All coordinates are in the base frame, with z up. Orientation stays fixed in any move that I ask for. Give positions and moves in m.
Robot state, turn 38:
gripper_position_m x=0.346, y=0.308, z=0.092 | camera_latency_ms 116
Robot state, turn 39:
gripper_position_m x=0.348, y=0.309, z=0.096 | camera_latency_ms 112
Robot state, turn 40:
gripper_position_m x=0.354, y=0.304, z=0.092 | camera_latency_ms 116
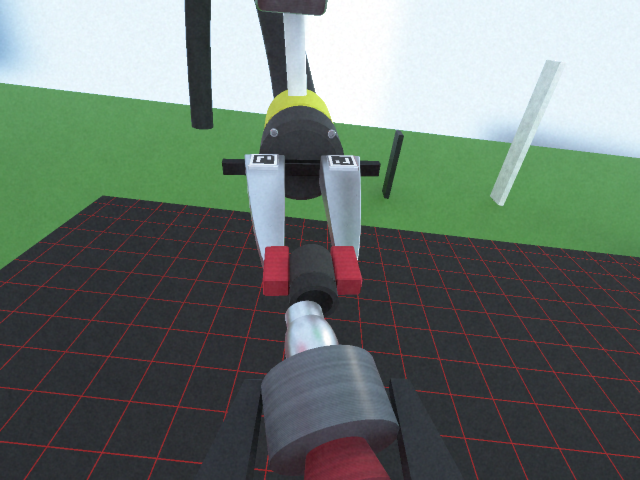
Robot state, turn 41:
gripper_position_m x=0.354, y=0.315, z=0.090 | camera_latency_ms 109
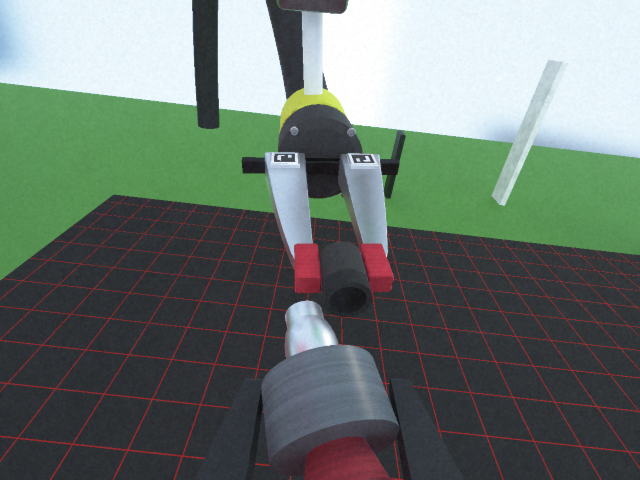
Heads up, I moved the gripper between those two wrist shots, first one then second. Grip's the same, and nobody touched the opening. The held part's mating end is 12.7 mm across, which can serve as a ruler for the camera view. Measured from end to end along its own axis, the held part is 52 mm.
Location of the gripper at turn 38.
x=0.346, y=0.308, z=0.092
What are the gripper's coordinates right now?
x=0.354, y=0.315, z=0.090
